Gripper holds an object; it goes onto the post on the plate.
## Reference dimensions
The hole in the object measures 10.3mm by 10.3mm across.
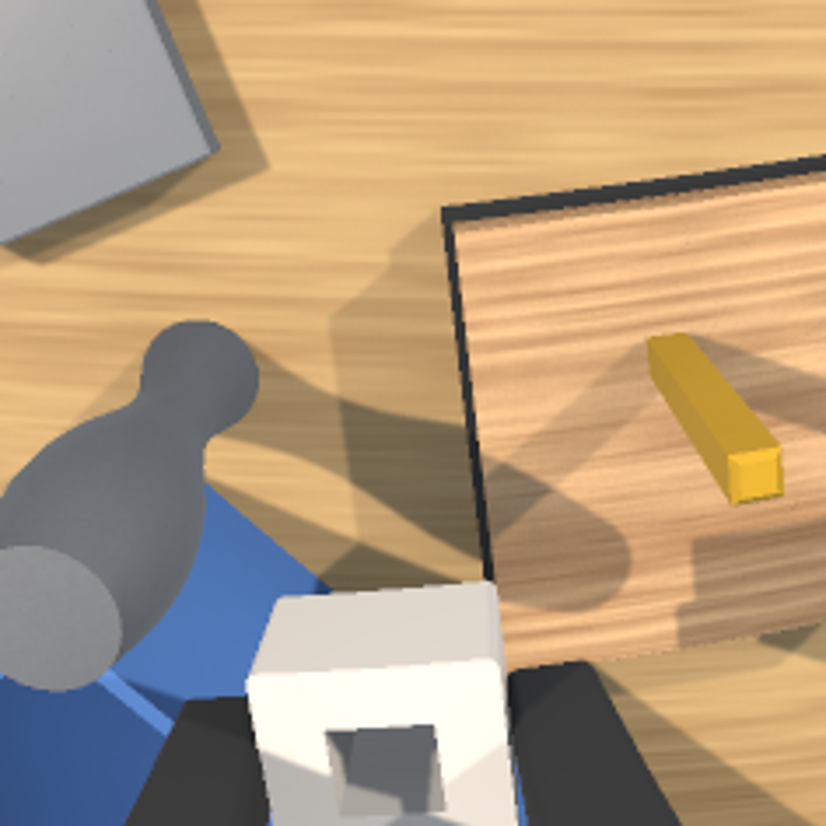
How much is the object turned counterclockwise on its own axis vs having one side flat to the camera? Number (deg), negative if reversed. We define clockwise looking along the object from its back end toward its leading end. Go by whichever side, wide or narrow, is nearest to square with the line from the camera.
13.2
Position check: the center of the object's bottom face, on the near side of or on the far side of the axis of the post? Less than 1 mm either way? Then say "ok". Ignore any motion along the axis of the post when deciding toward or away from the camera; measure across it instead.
far side
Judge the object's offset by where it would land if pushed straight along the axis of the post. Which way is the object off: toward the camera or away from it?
Away from the camera, 6.7 mm.
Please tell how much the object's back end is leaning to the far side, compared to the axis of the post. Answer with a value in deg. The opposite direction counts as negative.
-1.2
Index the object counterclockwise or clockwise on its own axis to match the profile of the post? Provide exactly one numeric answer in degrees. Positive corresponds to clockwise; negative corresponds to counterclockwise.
0.0
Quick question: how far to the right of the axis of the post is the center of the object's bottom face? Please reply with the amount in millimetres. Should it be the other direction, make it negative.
-44.3
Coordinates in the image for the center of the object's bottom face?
(397, 684)
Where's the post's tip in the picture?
(758, 479)
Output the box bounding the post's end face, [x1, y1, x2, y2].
[739, 459, 778, 499]
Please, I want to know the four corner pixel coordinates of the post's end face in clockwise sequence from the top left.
(739, 465), (776, 459), (778, 493), (741, 499)
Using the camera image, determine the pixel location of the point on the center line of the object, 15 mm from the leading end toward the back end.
(388, 754)
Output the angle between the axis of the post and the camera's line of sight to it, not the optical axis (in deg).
24.9 degrees
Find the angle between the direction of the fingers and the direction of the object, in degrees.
4.0 degrees
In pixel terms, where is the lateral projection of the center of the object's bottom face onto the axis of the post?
(787, 518)
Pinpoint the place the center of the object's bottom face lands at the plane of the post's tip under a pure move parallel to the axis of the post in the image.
(400, 633)
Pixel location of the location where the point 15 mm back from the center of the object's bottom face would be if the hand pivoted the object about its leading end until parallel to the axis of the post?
(394, 756)
